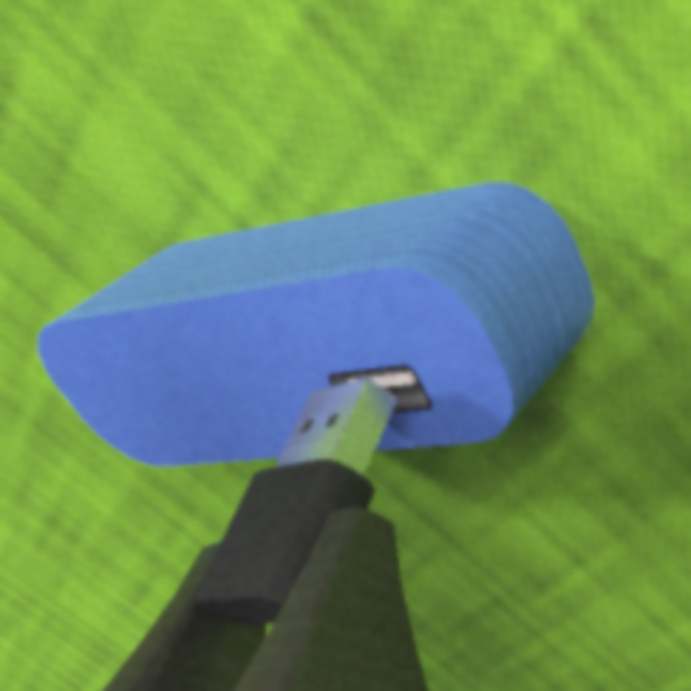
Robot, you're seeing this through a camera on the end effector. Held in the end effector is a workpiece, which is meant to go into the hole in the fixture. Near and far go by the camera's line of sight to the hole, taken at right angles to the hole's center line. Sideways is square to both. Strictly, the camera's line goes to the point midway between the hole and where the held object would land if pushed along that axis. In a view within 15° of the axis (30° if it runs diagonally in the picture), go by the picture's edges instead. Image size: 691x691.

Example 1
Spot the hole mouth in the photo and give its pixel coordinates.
(380, 391)
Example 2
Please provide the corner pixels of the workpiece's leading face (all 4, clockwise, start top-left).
(310, 390), (367, 375), (398, 399), (341, 412)
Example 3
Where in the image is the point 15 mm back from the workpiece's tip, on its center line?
(305, 501)
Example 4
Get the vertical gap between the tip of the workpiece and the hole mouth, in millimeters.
3
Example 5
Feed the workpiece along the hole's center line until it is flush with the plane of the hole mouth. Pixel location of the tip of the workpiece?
(369, 379)
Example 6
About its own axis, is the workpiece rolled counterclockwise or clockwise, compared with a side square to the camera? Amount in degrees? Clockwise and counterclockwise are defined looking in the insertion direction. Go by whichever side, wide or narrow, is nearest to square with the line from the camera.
25° clockwise
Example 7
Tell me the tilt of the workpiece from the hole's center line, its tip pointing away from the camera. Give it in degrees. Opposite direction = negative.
-14
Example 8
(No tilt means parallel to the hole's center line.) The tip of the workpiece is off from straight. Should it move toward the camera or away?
away
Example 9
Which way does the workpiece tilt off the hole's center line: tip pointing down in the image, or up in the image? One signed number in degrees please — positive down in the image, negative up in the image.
-18
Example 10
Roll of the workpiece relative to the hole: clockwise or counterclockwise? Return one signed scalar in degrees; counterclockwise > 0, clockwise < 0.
11
